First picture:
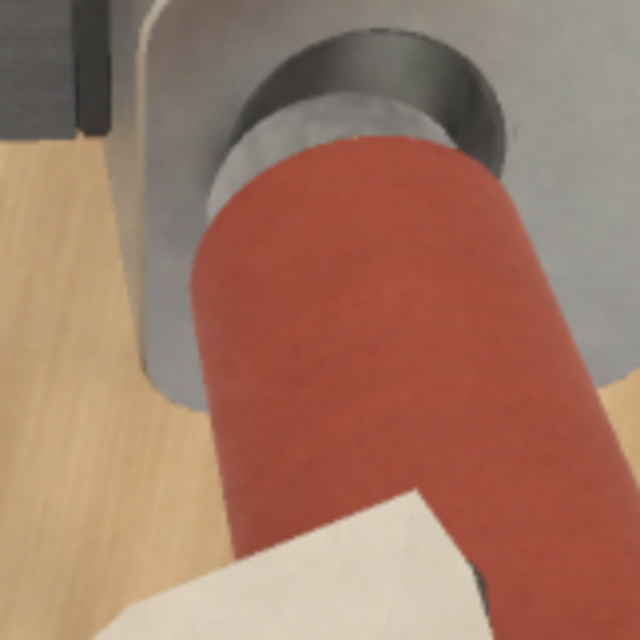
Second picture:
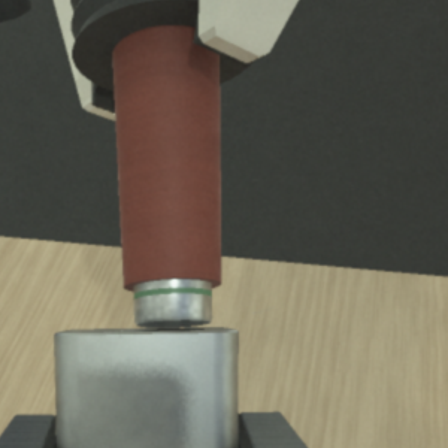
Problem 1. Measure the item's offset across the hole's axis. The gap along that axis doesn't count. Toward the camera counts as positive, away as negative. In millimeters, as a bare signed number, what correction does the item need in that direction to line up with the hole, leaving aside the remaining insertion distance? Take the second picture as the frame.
2
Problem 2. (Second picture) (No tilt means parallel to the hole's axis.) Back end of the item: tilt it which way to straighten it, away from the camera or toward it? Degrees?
Toward the camera, 7°
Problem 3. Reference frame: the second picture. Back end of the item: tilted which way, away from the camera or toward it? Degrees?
Away from the camera, 7°
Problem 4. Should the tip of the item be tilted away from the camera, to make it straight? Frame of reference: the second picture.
Yes
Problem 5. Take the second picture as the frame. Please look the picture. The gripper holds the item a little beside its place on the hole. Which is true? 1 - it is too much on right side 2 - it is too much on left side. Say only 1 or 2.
1
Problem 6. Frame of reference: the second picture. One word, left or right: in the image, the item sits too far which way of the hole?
right
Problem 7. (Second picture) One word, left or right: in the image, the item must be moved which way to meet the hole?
left
